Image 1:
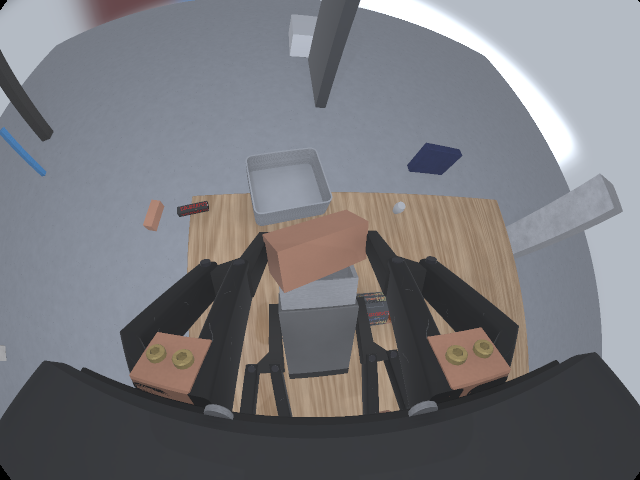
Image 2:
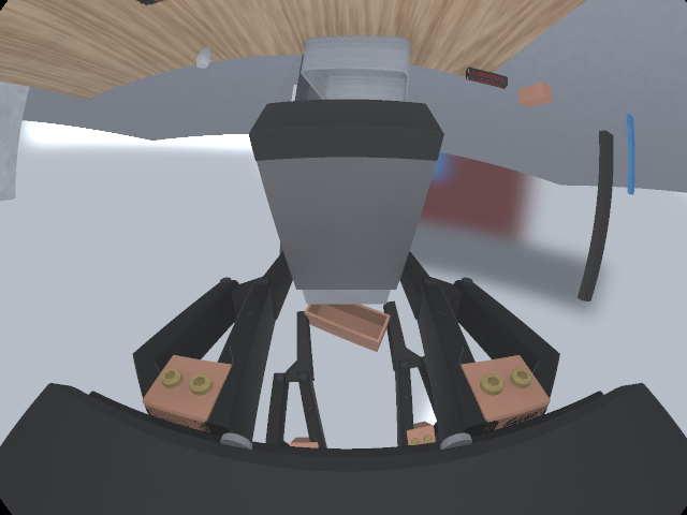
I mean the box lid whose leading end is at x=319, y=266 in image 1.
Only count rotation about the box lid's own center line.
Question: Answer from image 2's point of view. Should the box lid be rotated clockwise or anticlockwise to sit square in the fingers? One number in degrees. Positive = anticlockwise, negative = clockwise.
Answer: +31
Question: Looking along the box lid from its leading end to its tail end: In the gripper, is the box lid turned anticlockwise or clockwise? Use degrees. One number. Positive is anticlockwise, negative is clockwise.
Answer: -31
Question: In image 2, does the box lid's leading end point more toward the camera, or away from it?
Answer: toward
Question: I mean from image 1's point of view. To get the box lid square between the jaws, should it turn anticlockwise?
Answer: no
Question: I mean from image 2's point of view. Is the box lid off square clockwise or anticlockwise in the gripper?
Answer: clockwise
